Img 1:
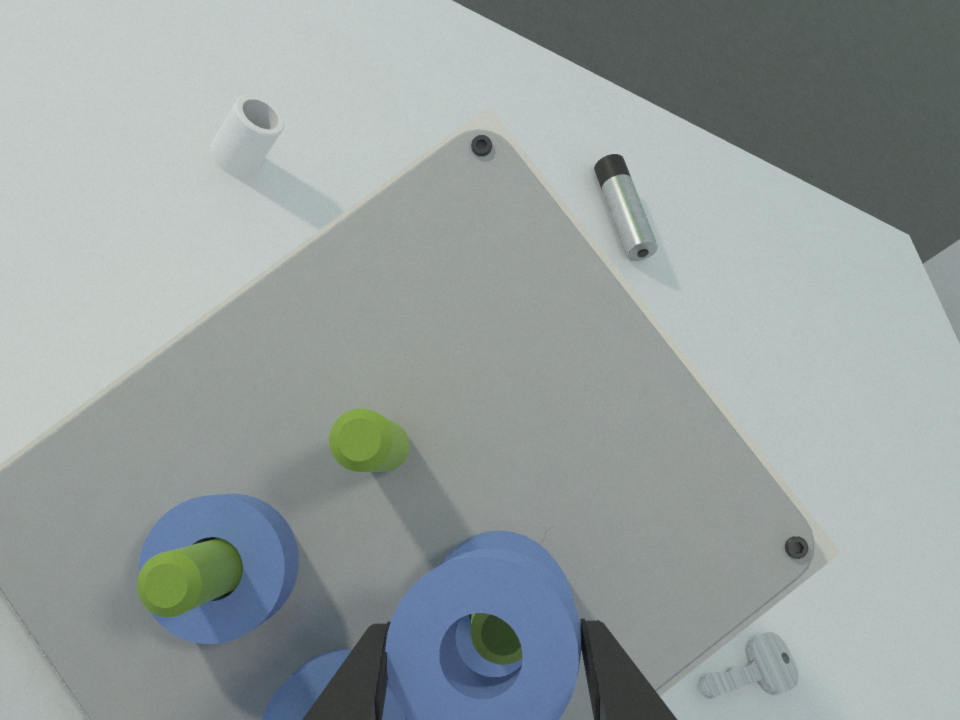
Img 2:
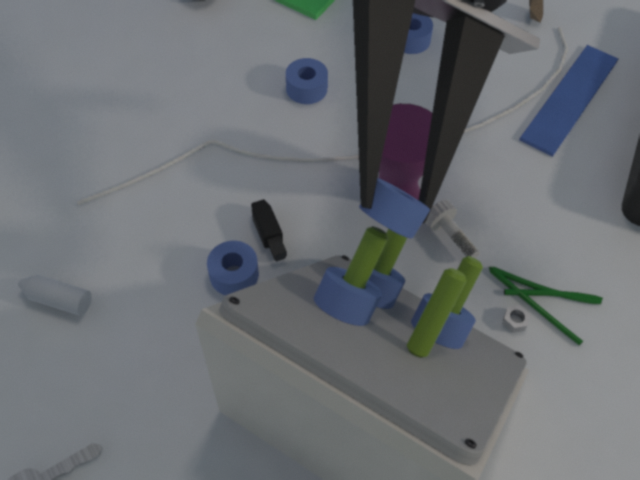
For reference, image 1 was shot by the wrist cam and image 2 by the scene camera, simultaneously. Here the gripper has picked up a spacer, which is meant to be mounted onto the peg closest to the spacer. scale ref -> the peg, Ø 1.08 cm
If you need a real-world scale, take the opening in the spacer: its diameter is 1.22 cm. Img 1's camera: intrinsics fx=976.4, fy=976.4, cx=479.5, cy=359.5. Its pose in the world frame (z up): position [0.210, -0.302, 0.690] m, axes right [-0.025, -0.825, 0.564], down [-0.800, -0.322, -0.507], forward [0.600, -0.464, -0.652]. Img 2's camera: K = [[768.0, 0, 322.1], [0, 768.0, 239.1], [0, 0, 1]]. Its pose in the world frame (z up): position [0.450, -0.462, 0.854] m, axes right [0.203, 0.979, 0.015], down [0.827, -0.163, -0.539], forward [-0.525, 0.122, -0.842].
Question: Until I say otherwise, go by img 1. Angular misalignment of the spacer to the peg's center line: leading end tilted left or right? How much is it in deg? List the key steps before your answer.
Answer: Leading end at (493, 637)
10 mm back along its center line: (485, 649)
If it were straight, that would be at (493, 649)
The difference has a component of 8.8 px left
At about 6.69 px/mm, that's 8.8 / 6.69 = 1.3 mm
Its rear end leans asin(1.3 / 10) = 7° that way, so its leading end points right
Answer: right, 7 deg
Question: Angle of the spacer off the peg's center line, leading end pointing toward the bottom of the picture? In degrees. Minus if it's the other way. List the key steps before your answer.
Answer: Leading end at (493, 637)
10 mm back along its center line: (485, 649)
If it were straight, that would be at (493, 649)
The difference has a component of 0.3 px toward the bottom of the picture
At about 6.88 px/mm, that's 0.3 / 6.88 = 0.0 mm
Its rear end leans asin(0.0 / 10) = 0° that way
Answer: 0
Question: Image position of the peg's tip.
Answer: (503, 633)
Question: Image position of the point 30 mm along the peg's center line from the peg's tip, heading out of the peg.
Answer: (507, 670)
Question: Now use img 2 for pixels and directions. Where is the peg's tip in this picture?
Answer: (378, 229)
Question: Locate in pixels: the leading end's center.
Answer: (385, 222)
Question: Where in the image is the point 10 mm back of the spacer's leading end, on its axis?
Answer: (397, 203)
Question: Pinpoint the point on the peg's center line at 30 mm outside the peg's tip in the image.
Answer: (407, 169)
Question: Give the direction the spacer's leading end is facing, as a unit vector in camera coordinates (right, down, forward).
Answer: [-0.50, 0.85, 0.19]
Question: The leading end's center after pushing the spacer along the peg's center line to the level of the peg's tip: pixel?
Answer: (381, 230)
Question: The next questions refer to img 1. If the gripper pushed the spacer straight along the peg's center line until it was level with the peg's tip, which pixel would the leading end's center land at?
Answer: (493, 633)
